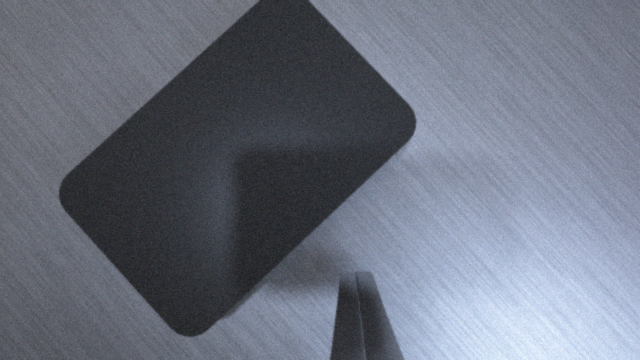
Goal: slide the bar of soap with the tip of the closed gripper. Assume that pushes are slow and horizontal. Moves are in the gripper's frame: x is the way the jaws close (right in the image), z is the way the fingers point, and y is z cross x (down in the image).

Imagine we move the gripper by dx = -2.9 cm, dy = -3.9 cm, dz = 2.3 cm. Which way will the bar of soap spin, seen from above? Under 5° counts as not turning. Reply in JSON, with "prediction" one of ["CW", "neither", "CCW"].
{"prediction": "CCW"}

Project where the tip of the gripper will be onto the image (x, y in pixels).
[255, 127]

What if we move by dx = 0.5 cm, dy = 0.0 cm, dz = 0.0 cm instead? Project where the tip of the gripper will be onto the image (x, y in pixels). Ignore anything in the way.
[372, 279]

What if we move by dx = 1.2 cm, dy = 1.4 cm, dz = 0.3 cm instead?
[392, 308]

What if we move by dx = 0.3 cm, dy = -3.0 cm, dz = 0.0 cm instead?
[368, 188]
